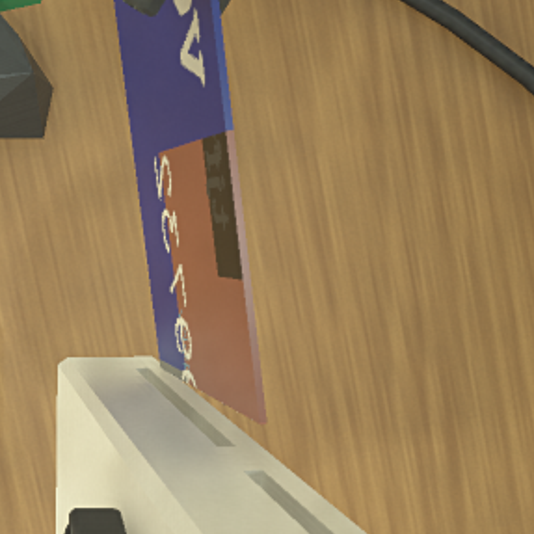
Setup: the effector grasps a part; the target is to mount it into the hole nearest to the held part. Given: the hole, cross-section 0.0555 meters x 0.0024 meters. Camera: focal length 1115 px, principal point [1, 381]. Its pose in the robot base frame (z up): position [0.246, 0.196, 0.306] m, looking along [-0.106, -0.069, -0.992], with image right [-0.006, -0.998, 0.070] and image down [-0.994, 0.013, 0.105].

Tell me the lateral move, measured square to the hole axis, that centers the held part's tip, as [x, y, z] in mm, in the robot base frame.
[1.0, 1.4, -10.9]
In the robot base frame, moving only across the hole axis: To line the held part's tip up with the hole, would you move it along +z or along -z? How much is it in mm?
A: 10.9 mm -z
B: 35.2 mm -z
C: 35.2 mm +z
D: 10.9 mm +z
A
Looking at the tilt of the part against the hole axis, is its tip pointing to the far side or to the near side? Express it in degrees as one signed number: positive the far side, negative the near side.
-1
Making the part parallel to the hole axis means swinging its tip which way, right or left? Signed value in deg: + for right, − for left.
-9
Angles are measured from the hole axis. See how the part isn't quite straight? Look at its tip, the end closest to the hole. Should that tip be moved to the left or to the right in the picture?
Left
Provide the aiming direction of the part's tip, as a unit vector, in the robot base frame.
[-0.99, -0.14, -0.03]
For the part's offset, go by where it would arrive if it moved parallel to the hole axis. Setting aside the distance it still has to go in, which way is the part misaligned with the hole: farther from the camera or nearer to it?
Nearer
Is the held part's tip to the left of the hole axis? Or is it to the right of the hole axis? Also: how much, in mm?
right, 4.0 mm
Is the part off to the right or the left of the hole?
It's off to the right.
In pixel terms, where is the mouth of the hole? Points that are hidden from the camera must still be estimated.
[177, 400]
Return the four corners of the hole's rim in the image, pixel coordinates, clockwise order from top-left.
[134, 368], [148, 367], [236, 446], [217, 446]
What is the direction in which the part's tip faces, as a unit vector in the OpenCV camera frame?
[0.15, 0.98, 0.14]
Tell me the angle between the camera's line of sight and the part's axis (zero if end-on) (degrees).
80 degrees
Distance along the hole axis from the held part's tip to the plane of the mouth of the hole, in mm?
3.6 mm
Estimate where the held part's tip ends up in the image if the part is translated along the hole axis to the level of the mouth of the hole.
[204, 416]
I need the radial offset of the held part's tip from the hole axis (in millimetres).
11.0 mm
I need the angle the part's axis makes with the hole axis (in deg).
9 degrees
